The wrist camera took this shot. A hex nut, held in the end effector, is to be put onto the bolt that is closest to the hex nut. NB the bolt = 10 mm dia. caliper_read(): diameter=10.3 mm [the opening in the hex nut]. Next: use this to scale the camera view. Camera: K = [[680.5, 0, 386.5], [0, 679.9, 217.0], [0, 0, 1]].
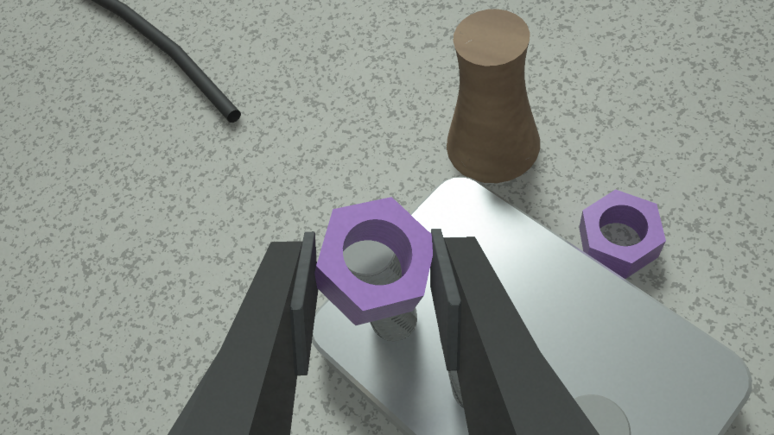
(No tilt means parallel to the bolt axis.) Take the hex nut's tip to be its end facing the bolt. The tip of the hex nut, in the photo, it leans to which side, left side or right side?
left

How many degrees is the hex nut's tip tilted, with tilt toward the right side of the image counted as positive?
-15°

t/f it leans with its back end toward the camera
true

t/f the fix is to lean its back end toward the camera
false

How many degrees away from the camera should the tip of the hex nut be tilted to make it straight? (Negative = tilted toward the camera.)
-11°

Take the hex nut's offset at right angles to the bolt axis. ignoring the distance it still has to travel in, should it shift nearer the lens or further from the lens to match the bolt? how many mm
further from the lens, 6 mm

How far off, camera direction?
6 mm too close to the camera.
